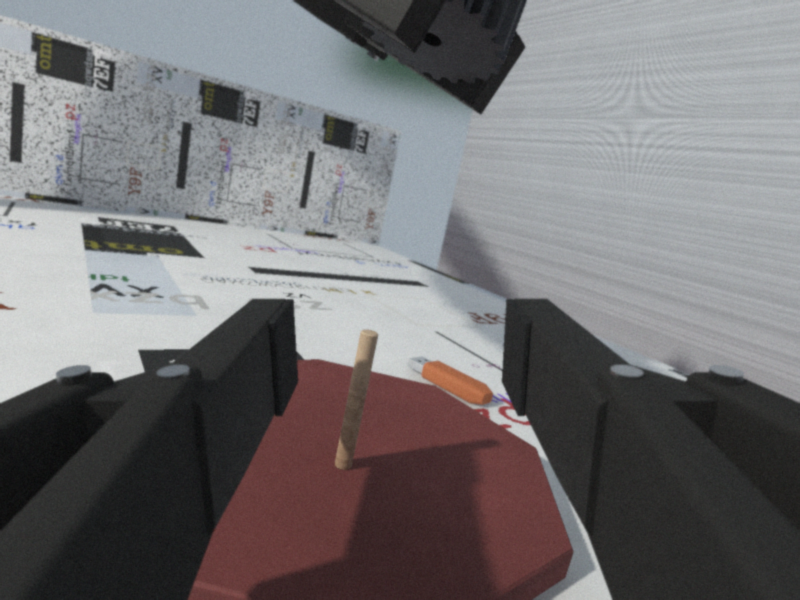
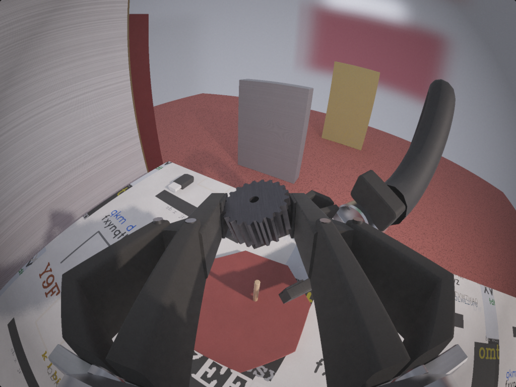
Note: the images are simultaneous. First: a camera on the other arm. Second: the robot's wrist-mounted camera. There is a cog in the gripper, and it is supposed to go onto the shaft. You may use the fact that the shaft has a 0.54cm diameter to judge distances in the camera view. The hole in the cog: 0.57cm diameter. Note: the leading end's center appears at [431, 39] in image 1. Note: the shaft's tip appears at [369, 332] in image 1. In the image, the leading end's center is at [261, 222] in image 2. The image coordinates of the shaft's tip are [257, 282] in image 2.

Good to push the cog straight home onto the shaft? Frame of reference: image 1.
No. Tilt the cog's top 9 deg to the left and 14 deg toward the viewer, pivoting on its leading end. Shift the cog 0.8 mm to the left and 1.4 mm toward the viewer. Then slide it straight on.
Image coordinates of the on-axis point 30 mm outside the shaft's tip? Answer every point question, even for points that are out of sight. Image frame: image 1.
[389, 232]
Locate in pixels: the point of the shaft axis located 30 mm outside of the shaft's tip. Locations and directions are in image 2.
[259, 265]
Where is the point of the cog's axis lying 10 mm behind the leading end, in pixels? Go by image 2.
[257, 210]
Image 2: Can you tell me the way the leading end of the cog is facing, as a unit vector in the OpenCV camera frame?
[0.24, 0.79, 0.57]
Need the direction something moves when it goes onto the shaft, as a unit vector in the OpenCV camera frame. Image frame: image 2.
[-0.05, 0.79, 0.61]
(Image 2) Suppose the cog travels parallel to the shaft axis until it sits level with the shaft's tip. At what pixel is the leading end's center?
[255, 282]
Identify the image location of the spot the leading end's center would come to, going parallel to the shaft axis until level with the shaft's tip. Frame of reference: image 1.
[372, 331]
